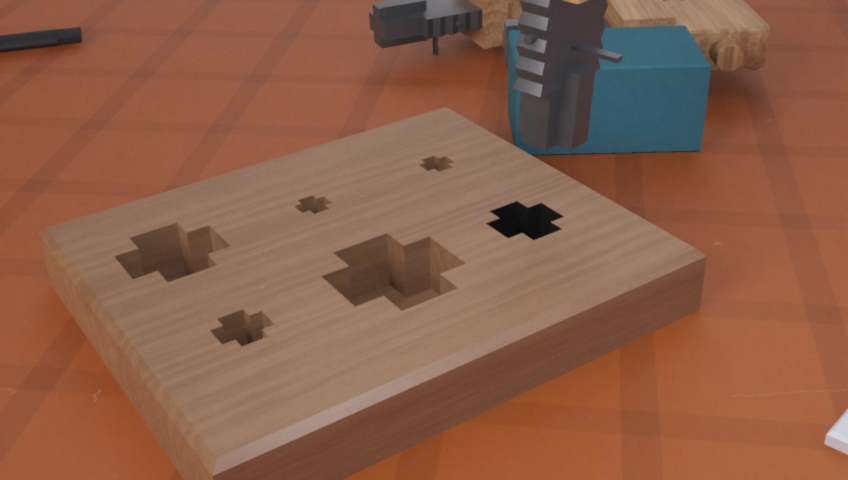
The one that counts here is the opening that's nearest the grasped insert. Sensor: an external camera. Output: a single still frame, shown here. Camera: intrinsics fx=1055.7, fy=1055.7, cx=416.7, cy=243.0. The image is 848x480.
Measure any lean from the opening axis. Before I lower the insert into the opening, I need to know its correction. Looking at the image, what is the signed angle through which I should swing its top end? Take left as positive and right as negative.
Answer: 2.9°

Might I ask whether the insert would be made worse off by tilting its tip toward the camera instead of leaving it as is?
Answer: Yes

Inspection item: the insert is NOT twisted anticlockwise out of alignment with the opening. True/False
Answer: False

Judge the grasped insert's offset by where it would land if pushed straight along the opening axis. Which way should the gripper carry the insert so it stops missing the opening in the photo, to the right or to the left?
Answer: It should carry it to the left.

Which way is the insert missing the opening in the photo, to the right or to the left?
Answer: It's missing it to the right.

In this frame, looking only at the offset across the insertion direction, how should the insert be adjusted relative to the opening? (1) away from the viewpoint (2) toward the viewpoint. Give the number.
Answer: 2

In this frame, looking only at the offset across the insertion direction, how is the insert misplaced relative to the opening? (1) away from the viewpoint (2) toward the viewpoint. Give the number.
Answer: 1

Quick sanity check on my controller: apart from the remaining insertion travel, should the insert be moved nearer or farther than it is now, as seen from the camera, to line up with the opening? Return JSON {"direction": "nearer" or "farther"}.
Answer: {"direction": "nearer"}
